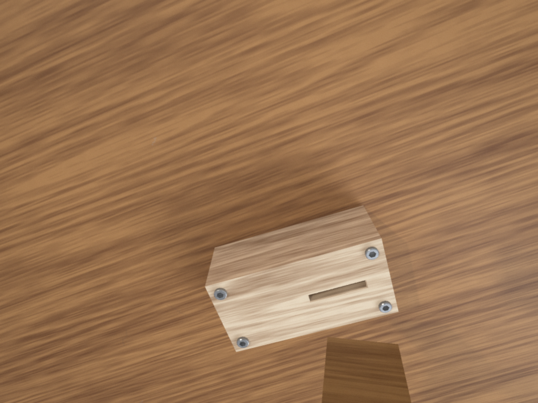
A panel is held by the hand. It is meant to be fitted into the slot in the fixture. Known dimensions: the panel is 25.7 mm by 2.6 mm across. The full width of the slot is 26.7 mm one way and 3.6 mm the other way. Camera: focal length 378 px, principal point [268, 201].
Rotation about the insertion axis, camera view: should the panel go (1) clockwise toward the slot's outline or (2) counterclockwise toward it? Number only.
2
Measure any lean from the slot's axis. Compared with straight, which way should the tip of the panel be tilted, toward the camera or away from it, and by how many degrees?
Toward the camera, 14.2°
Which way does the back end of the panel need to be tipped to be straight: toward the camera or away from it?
The back end needs to be tipped away from the camera.
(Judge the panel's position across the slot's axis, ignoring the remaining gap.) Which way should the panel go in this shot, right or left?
It should go left.
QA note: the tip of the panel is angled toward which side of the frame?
Right
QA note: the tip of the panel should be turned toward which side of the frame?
Left
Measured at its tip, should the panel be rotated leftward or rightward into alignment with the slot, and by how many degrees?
Leftward, 7.6°
